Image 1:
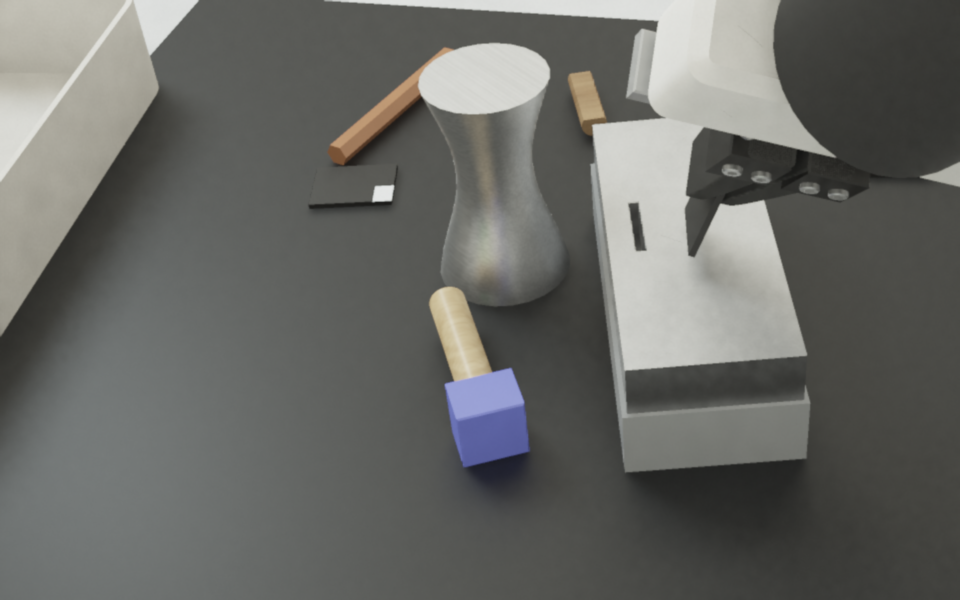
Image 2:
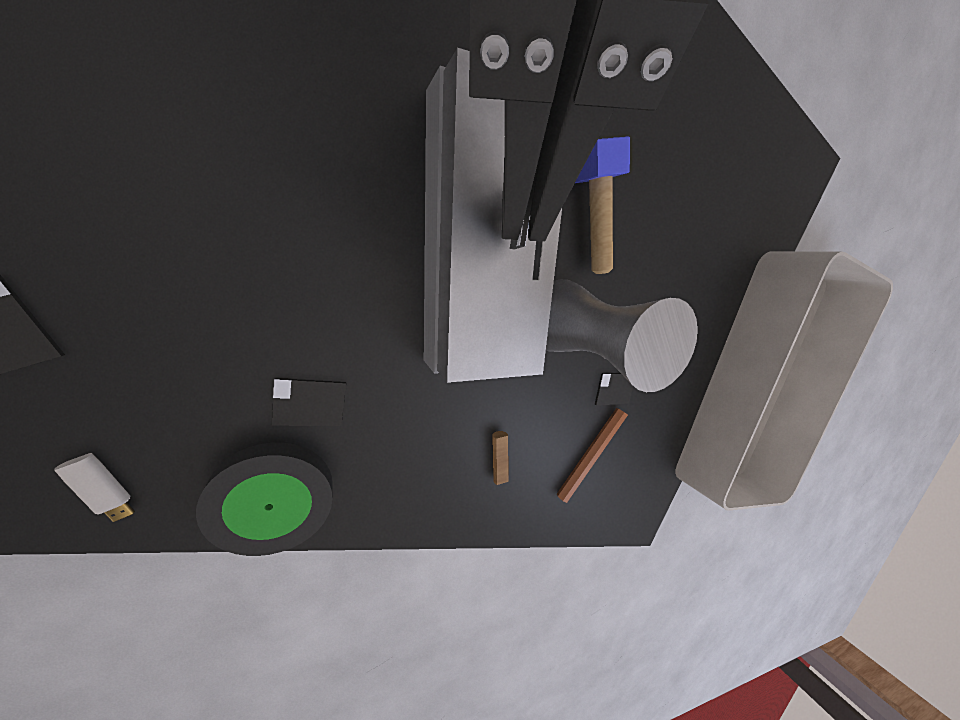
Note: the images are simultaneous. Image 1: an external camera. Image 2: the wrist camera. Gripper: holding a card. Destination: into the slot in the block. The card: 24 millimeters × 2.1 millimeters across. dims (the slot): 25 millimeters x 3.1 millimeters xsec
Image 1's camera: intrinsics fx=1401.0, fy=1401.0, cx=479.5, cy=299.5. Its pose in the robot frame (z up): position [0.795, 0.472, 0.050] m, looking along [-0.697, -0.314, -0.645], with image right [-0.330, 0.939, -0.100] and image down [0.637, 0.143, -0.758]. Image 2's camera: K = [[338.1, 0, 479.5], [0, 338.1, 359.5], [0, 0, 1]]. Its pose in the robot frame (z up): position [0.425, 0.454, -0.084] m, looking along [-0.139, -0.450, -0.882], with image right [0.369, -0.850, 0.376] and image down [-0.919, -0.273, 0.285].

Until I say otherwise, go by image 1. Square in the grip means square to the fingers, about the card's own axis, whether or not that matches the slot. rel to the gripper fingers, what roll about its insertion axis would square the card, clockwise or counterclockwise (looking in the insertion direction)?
counterclockwise

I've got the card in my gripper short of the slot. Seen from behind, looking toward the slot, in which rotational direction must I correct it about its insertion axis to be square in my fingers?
Counter-clockwise

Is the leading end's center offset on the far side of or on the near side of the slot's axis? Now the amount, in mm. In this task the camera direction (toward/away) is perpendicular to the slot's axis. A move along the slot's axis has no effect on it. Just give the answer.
Near side, 10.3 mm

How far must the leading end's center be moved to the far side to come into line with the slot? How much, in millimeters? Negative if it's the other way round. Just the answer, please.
10.3

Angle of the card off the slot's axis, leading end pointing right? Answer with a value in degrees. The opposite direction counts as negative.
-21

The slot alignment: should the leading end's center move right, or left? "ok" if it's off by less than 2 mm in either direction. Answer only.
Left

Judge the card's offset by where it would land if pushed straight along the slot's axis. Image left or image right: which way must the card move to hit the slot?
Image left

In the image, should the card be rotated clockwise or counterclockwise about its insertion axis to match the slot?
counterclockwise

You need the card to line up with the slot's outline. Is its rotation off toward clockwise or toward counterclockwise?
It's off toward clockwise.
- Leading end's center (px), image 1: [689, 233]
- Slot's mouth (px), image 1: [637, 225]
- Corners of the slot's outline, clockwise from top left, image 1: [628, 202], [638, 201], [646, 250], [635, 251]
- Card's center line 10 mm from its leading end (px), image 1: [701, 207]
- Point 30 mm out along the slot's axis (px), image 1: [634, 146]
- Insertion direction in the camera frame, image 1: [0.10, 0.76, 0.64]
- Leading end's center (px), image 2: [516, 218]
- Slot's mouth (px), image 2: [538, 251]
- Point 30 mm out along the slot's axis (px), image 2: [581, 251]
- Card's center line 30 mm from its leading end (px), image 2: [527, 207]
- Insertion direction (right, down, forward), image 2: [-0.38, -0.28, 0.88]
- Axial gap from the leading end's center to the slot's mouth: 4.7 mm
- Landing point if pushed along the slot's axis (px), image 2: [511, 219]
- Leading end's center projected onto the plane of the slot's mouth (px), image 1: [689, 245]

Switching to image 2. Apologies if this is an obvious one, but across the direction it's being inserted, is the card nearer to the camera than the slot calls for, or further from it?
nearer

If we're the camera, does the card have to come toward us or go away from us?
away from us

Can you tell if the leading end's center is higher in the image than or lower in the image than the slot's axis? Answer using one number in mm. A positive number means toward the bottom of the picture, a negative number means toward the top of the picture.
-13.8

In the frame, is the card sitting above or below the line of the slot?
Above
